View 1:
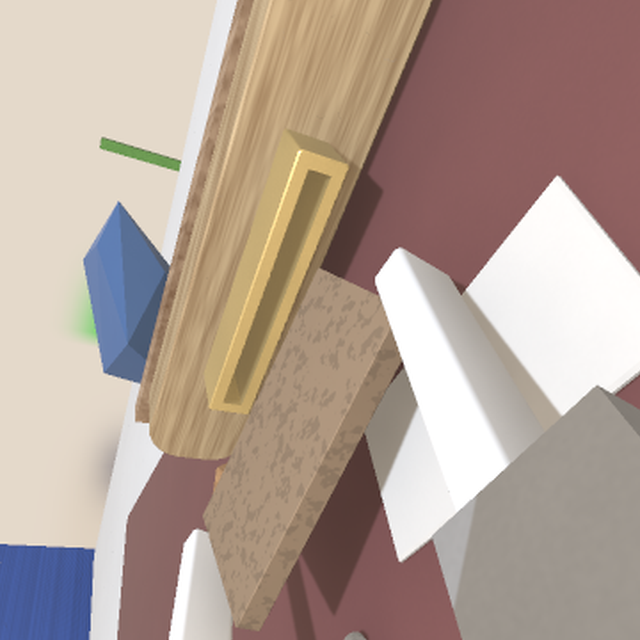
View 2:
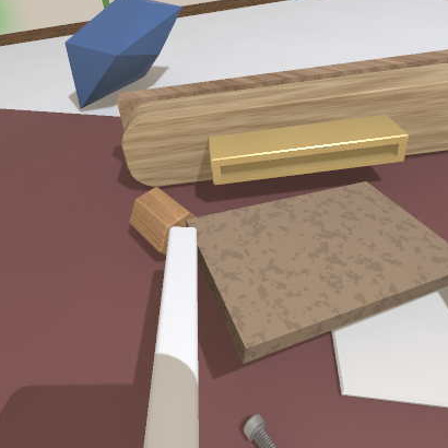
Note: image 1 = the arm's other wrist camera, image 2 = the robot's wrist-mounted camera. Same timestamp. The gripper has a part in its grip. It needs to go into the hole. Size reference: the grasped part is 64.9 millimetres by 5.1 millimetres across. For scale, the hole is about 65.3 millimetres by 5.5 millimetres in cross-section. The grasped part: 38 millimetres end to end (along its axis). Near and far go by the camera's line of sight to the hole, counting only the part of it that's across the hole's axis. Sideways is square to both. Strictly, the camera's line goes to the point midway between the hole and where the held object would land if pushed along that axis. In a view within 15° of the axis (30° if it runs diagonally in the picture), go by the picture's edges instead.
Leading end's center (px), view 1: (266, 402)
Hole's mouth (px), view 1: (270, 303)
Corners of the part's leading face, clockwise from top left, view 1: (318, 267), (337, 276), (221, 519), (202, 515)
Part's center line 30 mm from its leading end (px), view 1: (309, 462)
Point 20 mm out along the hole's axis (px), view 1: (286, 349)
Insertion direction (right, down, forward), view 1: [-0.19, -0.63, 0.75]
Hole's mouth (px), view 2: (308, 161)
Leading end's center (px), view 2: (283, 204)
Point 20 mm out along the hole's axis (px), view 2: (328, 197)
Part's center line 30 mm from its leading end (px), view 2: (350, 280)
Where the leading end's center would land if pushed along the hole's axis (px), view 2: (269, 166)
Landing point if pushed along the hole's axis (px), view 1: (252, 351)
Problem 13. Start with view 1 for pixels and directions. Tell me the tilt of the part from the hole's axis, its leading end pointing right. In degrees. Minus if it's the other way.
-10
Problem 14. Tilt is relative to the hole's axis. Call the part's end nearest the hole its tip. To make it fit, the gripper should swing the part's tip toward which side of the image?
Right
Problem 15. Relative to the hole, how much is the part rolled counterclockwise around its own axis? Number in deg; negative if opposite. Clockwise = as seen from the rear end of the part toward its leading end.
-10
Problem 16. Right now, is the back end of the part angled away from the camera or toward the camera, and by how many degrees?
Toward the camera, 15 degrees
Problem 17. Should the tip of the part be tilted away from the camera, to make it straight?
No
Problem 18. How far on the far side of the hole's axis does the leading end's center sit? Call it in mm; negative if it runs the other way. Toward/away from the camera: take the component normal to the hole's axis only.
12.2
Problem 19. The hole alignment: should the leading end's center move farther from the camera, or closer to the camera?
Closer
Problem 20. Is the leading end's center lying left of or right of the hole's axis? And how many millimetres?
Left, 7.8 mm
